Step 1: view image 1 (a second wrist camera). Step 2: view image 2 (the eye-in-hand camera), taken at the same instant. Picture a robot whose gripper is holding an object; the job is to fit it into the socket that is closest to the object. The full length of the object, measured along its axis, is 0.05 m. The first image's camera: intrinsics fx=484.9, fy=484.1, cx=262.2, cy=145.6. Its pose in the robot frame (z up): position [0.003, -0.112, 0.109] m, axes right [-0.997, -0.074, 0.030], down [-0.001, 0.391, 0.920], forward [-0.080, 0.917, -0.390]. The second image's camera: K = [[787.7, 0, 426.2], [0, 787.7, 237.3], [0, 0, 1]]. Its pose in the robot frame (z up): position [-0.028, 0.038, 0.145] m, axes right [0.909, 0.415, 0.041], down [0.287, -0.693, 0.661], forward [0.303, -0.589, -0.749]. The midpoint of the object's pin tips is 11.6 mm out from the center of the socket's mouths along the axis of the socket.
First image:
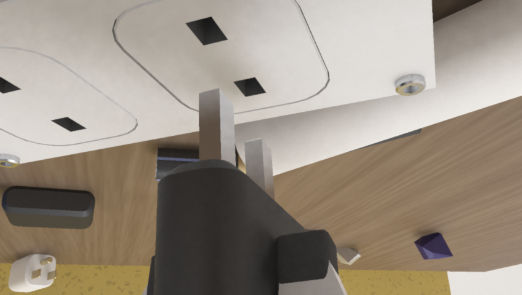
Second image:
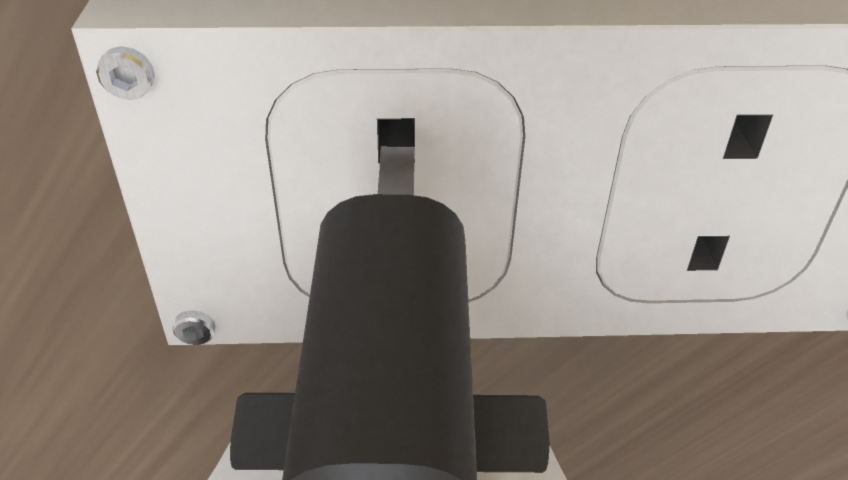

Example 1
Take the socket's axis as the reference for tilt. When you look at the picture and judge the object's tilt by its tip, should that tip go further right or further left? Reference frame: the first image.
The tip should go further right.

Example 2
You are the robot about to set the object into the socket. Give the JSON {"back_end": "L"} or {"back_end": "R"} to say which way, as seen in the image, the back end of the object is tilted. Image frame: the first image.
{"back_end": "R"}

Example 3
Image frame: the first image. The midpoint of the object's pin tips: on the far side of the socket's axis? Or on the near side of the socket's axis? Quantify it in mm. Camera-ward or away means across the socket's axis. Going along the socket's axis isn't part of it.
4 mm to the far side

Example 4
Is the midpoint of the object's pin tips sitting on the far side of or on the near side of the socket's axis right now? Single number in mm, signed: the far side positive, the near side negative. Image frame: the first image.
4

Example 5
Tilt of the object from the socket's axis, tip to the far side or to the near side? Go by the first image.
Far side
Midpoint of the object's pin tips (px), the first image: (239, 122)
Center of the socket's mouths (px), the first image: (230, 62)
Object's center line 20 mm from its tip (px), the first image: (243, 218)
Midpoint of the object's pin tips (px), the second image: (399, 231)
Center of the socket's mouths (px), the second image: (397, 203)
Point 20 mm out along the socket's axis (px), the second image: (399, 302)
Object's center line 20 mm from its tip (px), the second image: (394, 352)
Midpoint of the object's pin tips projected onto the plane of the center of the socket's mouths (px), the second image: (397, 178)
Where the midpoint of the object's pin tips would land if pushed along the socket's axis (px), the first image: (238, 73)
